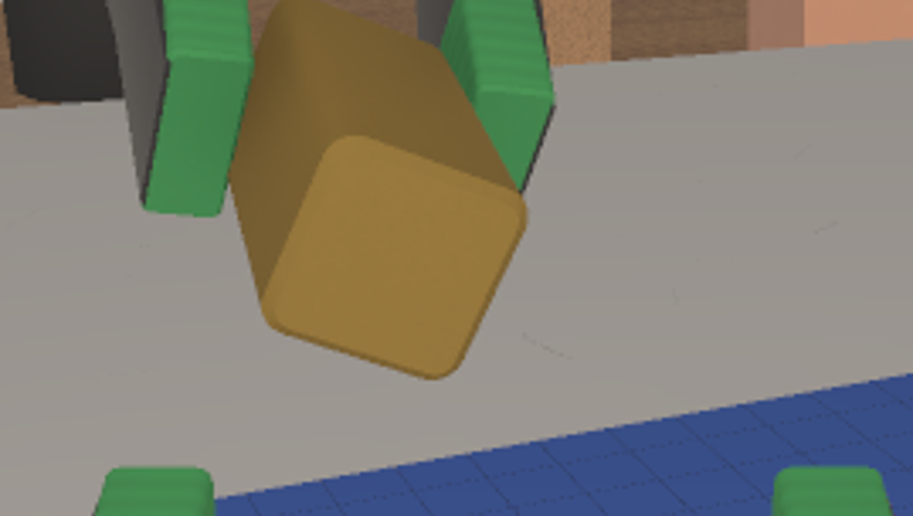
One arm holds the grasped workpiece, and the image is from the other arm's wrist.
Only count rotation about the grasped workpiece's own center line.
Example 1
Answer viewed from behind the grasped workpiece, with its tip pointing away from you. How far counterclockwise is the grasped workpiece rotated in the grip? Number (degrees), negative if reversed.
14
